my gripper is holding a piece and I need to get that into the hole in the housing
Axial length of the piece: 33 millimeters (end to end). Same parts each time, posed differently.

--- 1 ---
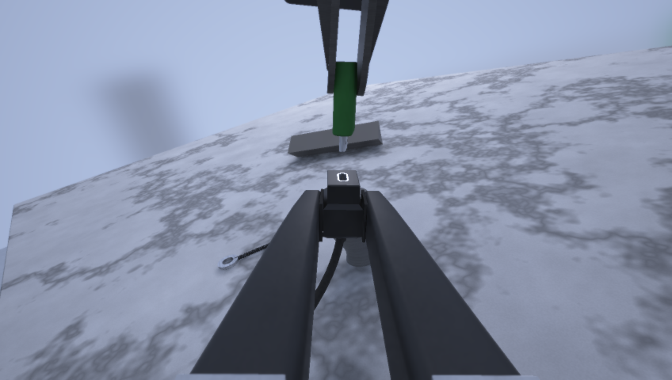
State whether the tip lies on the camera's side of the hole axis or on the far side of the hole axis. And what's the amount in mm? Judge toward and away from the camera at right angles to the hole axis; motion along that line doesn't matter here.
3 mm to the far side
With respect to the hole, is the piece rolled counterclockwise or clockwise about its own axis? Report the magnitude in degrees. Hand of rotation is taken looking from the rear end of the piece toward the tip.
11° clockwise
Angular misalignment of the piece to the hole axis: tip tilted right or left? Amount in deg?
1° left
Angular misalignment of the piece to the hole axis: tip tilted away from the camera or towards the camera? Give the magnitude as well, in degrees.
0°

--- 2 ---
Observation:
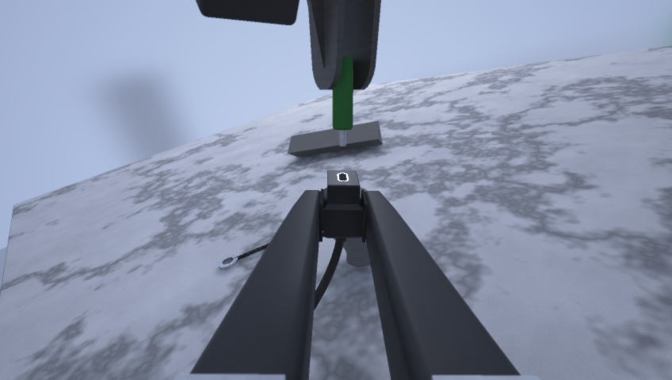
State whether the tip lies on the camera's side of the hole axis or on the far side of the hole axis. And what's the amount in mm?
5 mm to the far side
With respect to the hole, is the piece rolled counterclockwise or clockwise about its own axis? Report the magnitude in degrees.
5° clockwise
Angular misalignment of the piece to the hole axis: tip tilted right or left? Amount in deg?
1° right
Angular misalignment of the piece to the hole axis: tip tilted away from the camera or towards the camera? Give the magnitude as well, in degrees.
5° towards

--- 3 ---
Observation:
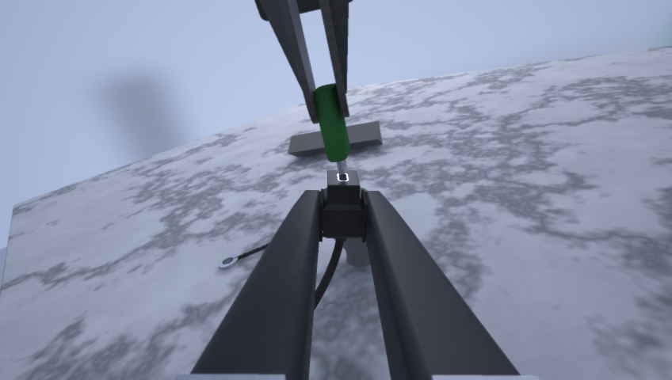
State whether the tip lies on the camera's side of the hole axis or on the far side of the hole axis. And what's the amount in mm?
1 mm to the camera's side
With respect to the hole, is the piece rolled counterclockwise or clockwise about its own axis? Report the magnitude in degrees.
13° clockwise
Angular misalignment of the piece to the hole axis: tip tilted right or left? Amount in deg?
13° right
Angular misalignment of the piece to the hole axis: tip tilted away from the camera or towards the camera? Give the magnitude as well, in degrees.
4° away

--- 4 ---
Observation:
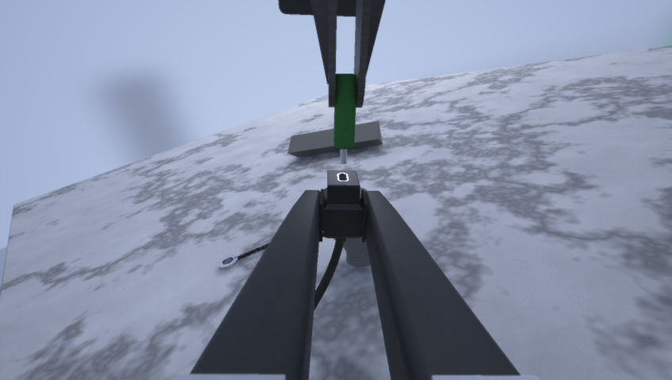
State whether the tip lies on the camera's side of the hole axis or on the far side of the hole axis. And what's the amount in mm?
0 mm
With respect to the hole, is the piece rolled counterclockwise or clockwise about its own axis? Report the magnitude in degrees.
0°
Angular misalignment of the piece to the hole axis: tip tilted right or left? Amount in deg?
0°
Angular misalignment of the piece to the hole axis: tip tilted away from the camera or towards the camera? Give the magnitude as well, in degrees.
0°

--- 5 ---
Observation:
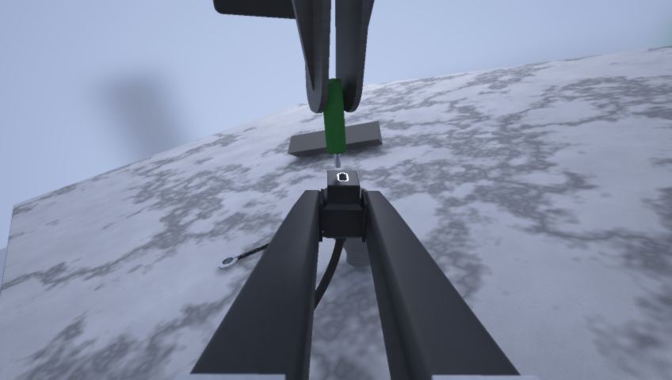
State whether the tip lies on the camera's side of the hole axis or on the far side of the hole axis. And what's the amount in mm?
3 mm to the far side
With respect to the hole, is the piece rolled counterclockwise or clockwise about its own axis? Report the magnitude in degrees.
2° clockwise
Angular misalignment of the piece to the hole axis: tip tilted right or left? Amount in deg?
5° right
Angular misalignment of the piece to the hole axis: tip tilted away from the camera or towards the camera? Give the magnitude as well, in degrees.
3° away

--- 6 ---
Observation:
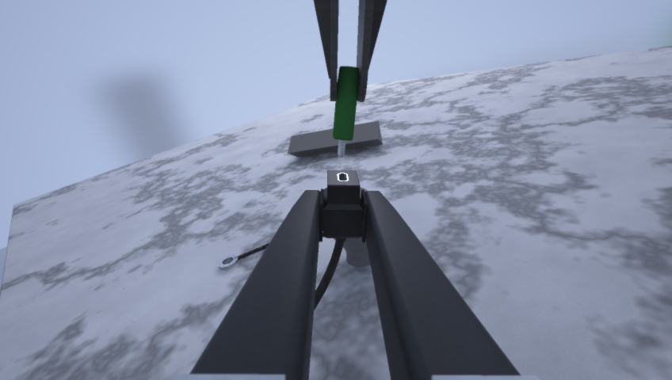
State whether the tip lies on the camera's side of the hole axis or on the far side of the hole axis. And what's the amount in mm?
1 mm to the far side
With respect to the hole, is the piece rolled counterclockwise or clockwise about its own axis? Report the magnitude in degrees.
0°
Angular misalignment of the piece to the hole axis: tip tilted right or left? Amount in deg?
4° left
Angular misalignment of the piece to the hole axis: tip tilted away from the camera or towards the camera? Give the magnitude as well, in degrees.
7° towards

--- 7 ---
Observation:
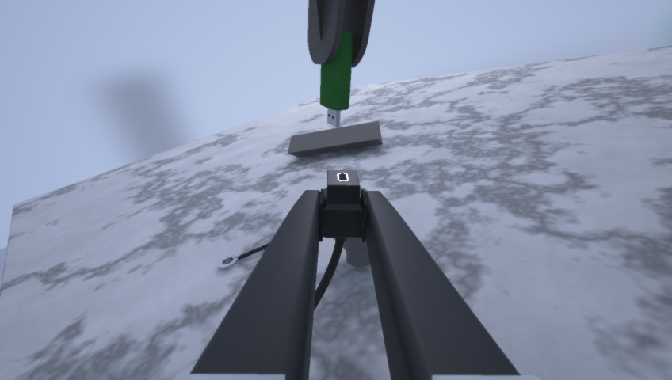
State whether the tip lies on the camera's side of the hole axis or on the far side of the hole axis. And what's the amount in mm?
3 mm to the far side
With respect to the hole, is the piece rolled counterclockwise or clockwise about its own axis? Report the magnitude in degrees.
26° counterclockwise
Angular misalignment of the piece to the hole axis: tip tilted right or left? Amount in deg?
2° left
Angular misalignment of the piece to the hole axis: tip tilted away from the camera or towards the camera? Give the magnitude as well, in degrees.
3° away

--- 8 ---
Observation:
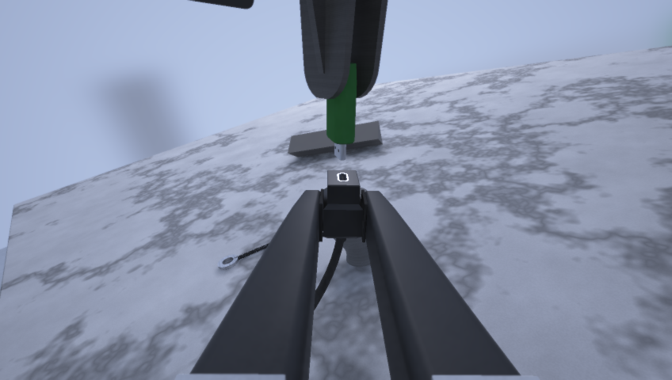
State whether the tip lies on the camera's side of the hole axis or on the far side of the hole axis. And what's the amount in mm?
8 mm to the camera's side
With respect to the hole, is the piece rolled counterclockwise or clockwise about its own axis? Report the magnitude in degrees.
17° counterclockwise
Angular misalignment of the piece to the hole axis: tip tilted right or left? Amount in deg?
0°
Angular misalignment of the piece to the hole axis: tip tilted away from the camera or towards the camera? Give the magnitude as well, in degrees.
2° away
